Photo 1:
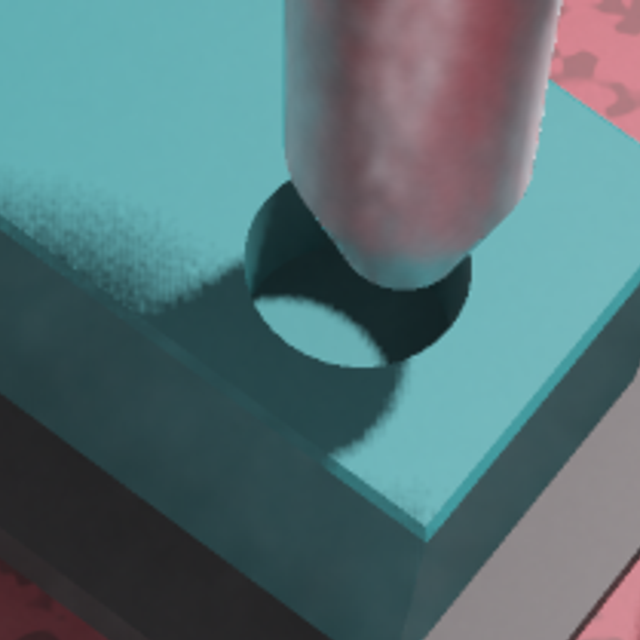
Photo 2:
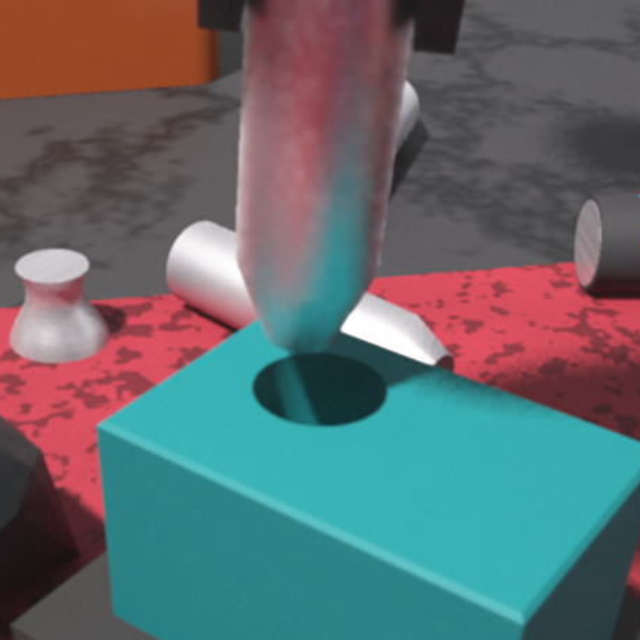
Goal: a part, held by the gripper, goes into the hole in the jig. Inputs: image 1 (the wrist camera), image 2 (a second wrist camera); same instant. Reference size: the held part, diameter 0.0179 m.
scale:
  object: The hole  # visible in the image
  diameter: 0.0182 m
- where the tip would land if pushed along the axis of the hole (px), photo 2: (298, 380)
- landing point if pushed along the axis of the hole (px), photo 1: (393, 285)
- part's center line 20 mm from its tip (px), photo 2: (313, 192)
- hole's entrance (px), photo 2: (320, 388)
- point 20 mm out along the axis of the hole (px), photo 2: (326, 250)
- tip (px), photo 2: (300, 331)
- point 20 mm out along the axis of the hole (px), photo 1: (378, 120)
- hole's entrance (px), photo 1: (358, 263)
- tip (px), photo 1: (402, 236)
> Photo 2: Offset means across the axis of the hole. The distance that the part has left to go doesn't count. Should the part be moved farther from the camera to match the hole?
No
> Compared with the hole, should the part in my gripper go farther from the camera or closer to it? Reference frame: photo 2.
It should go closer to the camera.
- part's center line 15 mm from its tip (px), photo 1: (413, 106)
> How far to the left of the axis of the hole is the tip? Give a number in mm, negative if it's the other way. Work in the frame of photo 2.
2.9
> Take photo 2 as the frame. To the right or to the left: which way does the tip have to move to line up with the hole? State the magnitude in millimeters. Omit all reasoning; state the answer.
right, 2.9 mm
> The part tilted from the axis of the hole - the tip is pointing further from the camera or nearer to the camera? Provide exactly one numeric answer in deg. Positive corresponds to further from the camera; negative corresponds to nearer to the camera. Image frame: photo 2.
5
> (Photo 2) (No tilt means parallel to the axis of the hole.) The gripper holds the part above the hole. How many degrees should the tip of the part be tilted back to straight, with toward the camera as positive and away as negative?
+5°
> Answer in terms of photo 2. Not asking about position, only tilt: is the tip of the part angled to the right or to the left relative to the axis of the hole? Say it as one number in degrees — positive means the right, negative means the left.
-3
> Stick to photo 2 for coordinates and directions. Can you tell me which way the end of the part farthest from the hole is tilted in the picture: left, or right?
Right
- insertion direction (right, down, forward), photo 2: [-0.03, 0.77, 0.64]
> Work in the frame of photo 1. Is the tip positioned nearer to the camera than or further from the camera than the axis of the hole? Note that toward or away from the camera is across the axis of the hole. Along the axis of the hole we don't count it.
nearer
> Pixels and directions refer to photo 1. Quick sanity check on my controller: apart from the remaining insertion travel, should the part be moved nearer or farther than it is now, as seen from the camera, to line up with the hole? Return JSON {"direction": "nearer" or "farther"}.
{"direction": "farther"}
